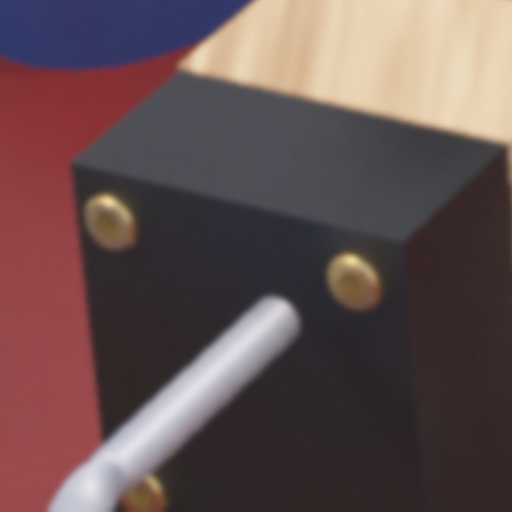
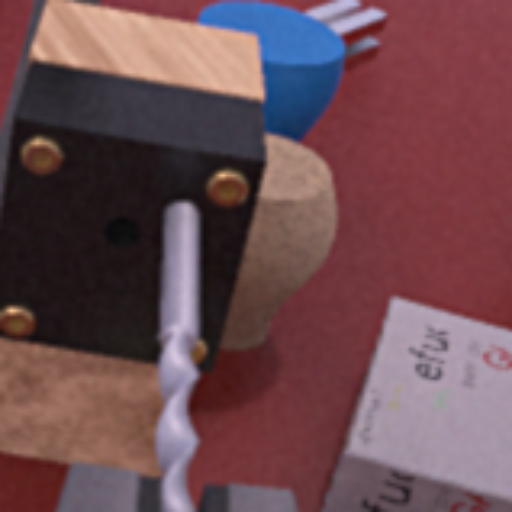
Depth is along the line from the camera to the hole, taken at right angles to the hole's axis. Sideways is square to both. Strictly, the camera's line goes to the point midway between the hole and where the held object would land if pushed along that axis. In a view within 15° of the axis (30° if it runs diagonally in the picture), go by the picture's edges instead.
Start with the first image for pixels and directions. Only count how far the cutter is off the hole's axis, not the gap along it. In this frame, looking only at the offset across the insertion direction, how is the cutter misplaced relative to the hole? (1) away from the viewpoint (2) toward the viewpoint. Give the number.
2
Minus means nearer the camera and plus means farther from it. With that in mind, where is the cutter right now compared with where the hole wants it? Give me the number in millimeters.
-12.2 mm
